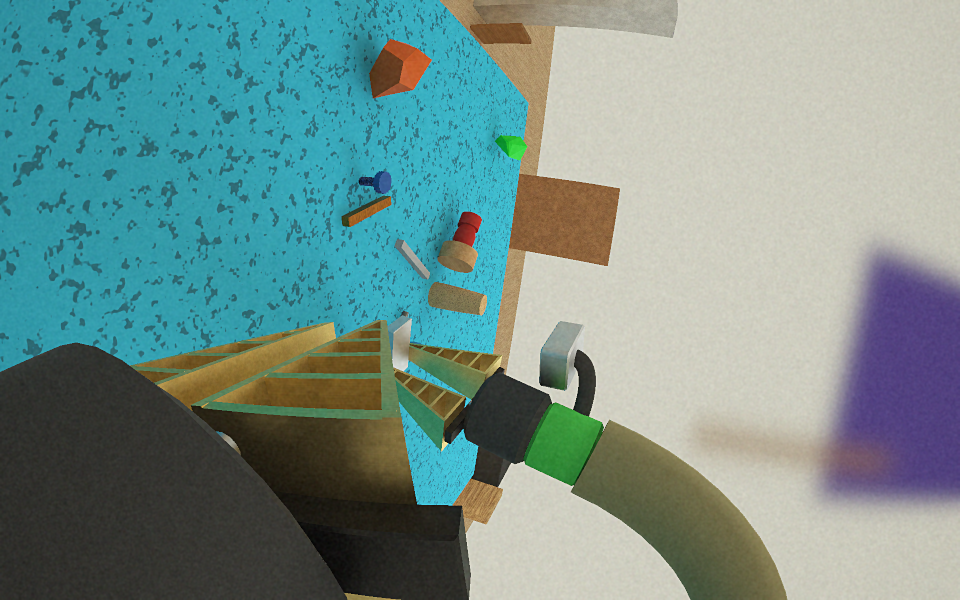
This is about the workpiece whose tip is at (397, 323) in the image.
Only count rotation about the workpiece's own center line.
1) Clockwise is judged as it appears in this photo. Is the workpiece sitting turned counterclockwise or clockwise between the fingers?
counterclockwise
